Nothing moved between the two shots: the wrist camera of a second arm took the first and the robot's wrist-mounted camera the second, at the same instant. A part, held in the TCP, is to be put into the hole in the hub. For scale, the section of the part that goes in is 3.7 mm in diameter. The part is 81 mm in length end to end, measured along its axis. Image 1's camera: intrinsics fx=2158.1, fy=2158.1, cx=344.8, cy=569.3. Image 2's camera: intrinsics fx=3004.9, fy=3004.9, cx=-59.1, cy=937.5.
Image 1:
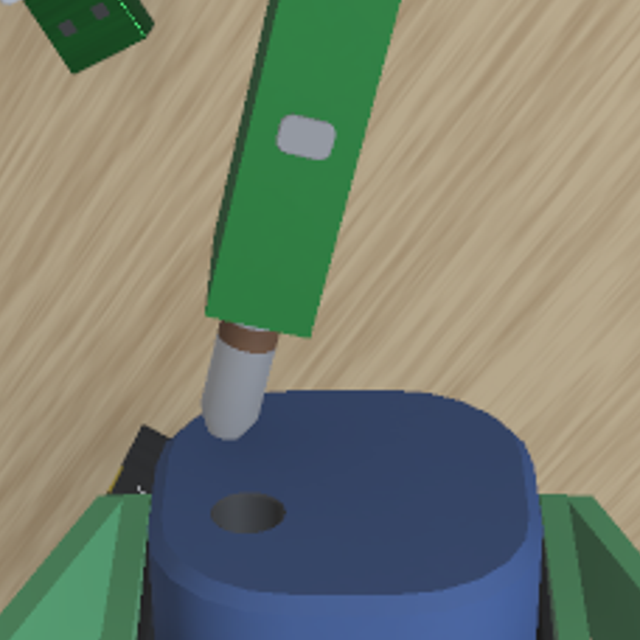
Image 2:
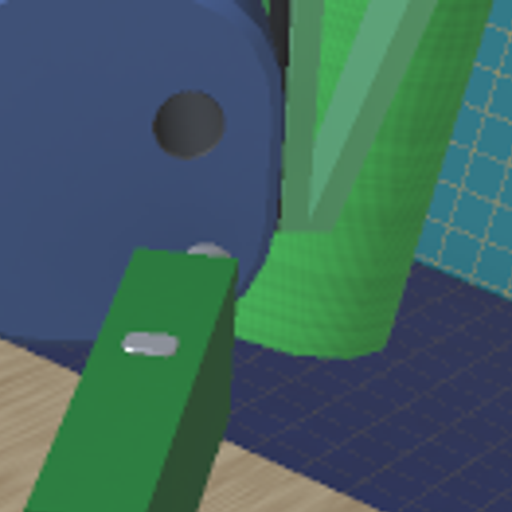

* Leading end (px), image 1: [224, 430]
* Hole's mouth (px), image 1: [248, 512]
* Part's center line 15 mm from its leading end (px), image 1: [278, 214]
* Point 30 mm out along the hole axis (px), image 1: [232, 19]
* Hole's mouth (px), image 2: [188, 125]
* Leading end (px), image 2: [211, 260]
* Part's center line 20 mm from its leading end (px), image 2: [154, 411]
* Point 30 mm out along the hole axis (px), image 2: [228, 350]
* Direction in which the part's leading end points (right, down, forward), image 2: [0.24, -0.61, 0.76]
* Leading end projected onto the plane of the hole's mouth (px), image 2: [211, 257]
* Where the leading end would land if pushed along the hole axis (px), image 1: [224, 435]
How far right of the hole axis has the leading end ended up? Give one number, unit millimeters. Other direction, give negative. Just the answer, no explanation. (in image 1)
-1.3
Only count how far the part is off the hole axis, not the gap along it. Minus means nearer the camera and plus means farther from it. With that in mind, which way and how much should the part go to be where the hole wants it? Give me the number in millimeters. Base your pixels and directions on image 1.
-8.9 mm
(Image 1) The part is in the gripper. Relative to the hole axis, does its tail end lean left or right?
Right
